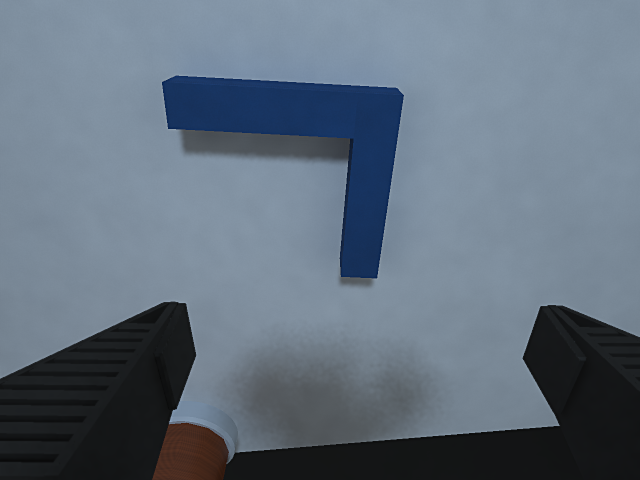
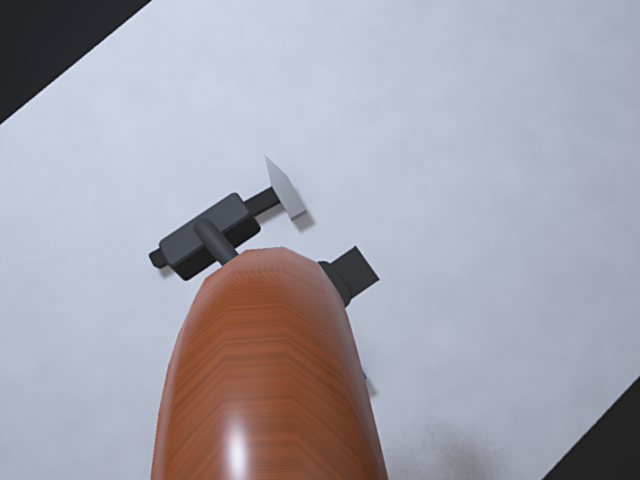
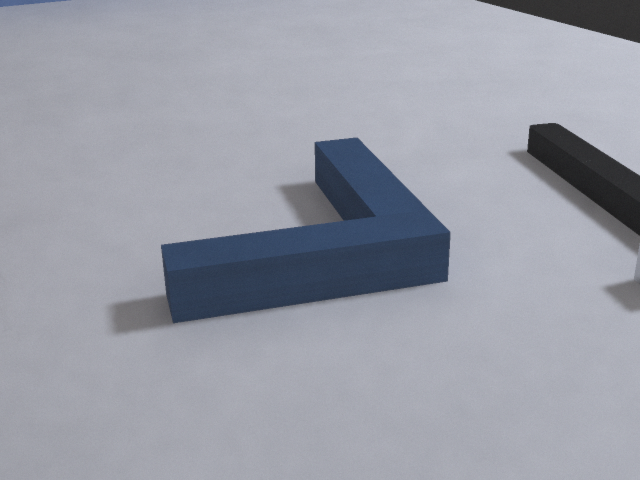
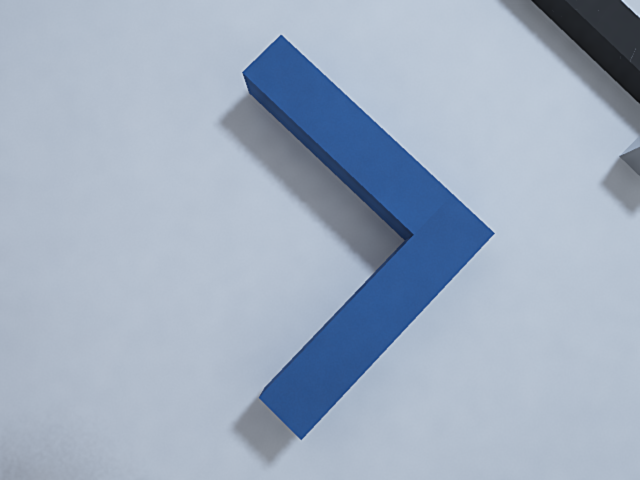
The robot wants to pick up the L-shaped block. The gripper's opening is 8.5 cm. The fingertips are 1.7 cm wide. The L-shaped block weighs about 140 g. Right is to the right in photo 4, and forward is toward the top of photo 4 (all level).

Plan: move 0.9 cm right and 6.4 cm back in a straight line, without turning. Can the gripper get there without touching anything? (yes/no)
yes
